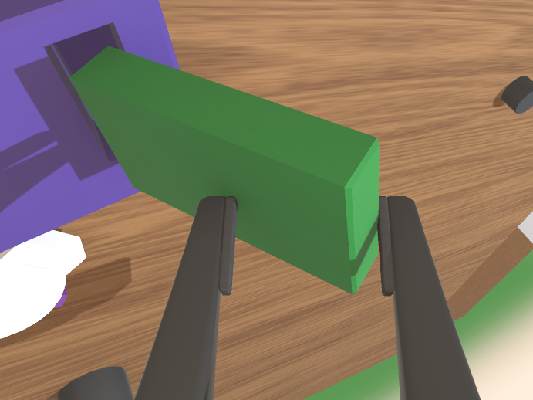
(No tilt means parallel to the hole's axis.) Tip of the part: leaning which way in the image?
Left
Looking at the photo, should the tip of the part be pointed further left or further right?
It should be pointed further right.
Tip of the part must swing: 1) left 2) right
2
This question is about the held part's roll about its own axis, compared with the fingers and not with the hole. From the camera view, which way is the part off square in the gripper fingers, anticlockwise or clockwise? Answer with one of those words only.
anticlockwise
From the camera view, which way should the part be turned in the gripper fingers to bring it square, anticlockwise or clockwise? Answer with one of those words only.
clockwise
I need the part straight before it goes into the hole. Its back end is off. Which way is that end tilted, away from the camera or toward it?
Toward the camera.
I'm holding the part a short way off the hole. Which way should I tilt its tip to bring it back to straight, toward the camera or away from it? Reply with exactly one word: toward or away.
toward
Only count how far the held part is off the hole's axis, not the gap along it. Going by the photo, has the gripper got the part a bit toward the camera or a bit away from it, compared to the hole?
A bit away from the camera, 3 mm.
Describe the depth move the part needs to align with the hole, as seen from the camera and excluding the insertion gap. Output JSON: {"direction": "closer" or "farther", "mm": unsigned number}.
{"direction": "closer", "mm": 3}
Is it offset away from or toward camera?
Away
